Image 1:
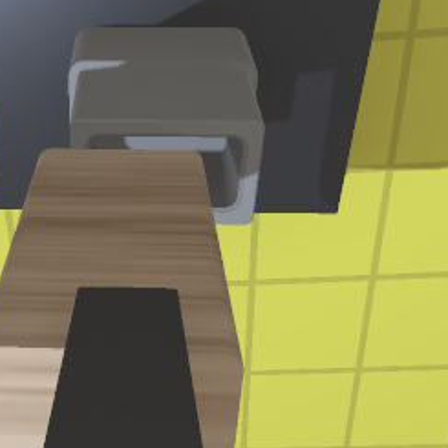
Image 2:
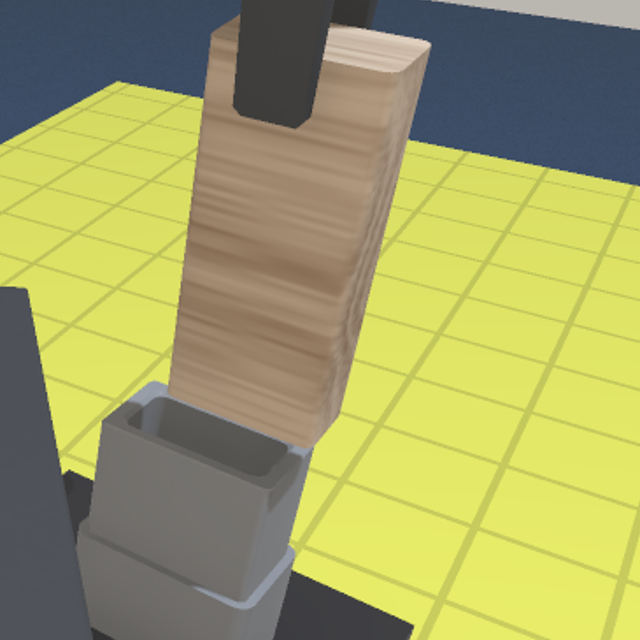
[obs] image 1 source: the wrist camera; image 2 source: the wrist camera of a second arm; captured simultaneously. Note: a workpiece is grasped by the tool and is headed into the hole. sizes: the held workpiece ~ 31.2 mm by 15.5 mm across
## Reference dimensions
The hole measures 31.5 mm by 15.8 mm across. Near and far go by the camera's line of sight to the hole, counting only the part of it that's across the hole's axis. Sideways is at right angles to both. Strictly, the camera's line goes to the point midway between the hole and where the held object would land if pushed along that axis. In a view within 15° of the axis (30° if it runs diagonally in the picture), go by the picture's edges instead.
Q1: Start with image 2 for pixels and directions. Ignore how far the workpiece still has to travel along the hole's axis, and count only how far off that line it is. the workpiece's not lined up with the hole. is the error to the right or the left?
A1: to the right
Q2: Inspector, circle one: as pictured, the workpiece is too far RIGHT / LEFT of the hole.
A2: Right
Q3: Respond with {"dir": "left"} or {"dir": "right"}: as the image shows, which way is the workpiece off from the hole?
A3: {"dir": "right"}
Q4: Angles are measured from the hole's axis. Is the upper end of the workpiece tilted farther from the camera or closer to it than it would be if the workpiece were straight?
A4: closer
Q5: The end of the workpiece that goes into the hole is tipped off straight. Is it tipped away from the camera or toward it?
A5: away
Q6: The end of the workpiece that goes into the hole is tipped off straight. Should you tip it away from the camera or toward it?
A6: toward
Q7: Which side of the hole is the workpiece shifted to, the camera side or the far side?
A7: The camera side, 6 mm.
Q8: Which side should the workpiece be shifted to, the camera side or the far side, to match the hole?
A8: The far side, 6 mm.
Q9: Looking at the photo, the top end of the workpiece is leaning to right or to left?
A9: left
